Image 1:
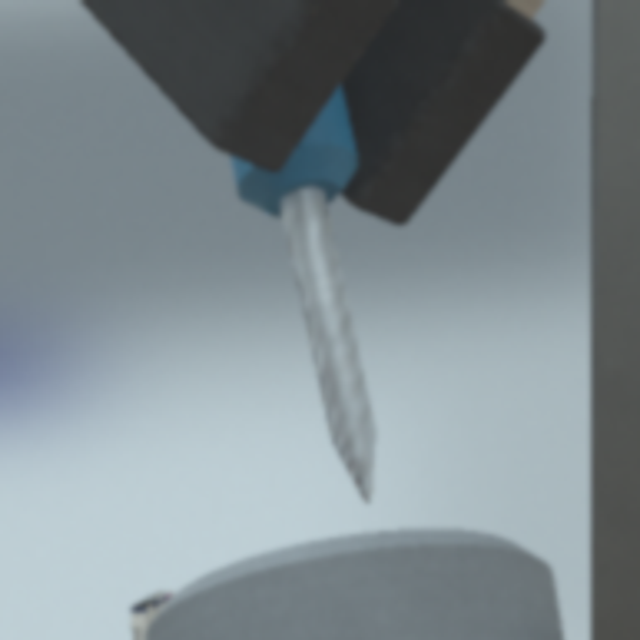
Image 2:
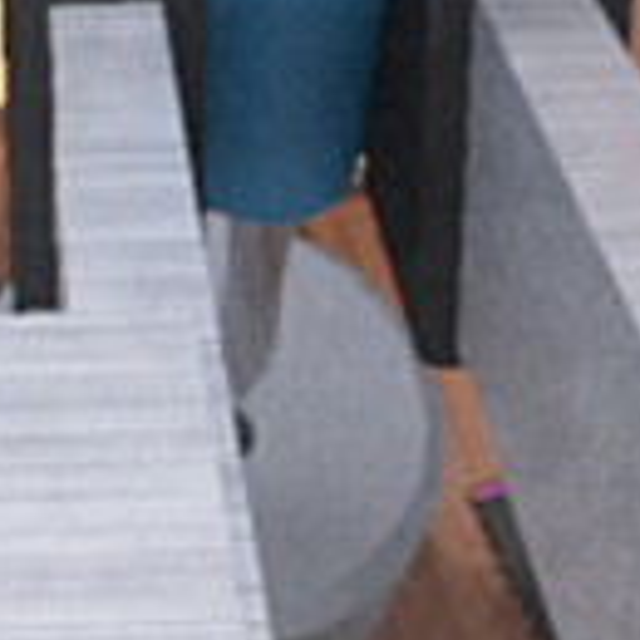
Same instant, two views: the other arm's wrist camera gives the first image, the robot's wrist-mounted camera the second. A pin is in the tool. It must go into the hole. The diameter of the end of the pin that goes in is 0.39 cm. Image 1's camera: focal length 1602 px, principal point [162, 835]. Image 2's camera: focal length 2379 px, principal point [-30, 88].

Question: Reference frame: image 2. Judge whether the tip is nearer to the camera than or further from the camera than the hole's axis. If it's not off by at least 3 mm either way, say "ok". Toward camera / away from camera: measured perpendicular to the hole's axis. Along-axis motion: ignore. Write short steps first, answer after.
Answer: Image 2: tip at [241, 394], hole at [224, 427]
Image 1: tip at [368, 502], hole at [368, 587]
Let g be the gap along the axis, d the offset away from image 2's camera, and s the offset to the right in image 2
s ≈ 0.4 mm
In image 2 it looks 2.5 mm out along the axis: 0.48 g + 0.88 d = 2.5
In image 1 it looks 7.1 mm out along the axis: 0.96 g - 0.21 d - 0.17 s = 7.1
Solving: g = 7.2 mm, d = -1.1 mm
Final answer: ok
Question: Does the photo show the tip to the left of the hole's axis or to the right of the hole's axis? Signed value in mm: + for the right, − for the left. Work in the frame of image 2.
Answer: 0.4
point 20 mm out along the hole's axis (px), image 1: [336, 365]
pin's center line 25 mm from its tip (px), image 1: [307, 223]
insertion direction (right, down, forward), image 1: [0.12, 0.98, -0.14]
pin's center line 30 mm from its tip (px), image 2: [268, 140]
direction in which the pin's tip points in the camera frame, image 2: [0.04, 0.59, 0.81]
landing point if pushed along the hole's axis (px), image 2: [225, 443]
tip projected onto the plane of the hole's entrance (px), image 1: [380, 583]
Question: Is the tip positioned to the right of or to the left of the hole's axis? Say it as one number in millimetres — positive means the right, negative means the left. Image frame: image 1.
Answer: 1.0
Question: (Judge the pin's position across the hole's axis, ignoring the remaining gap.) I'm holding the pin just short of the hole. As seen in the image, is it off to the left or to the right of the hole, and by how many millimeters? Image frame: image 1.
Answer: To the right, 1.0 mm
